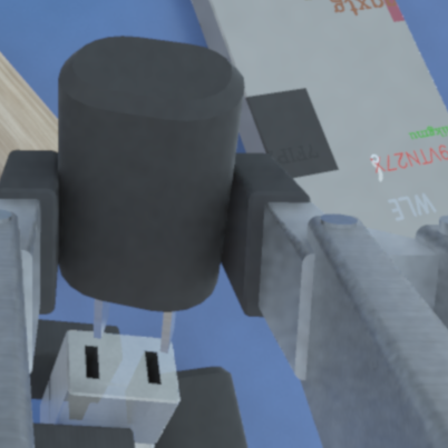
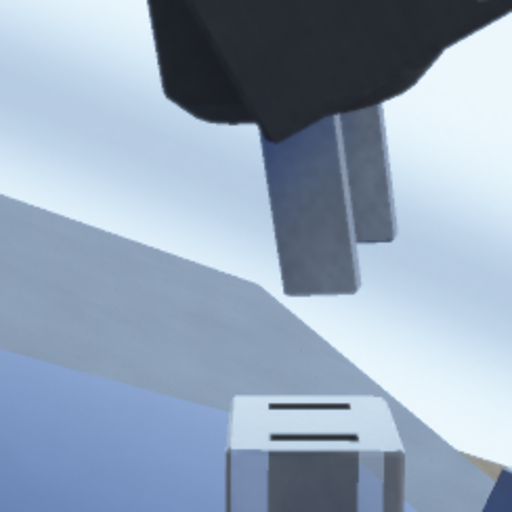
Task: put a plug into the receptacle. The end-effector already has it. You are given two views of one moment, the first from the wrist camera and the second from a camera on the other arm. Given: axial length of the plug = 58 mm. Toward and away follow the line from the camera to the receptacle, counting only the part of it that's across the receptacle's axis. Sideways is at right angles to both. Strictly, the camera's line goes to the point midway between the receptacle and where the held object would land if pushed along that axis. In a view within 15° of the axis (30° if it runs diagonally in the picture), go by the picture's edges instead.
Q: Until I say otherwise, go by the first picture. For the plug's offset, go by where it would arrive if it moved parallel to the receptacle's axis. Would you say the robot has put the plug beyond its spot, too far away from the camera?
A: No
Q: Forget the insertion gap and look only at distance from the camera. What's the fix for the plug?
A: Move it away from the camera.
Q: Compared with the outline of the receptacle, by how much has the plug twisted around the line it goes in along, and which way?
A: Clockwise, 19°.
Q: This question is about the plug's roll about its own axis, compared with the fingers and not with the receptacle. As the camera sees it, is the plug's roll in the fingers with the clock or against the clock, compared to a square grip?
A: with the clock
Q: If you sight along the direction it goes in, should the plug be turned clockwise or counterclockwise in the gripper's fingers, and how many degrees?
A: Counterclockwise, 15 degrees
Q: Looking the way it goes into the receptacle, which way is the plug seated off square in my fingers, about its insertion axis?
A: Clockwise
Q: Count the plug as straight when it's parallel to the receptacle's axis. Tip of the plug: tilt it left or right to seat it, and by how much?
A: Left by 14°
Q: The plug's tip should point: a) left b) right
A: a
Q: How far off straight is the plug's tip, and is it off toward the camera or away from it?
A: 4°, toward the camera
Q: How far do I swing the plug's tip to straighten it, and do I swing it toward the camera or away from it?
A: 4°, away from the camera
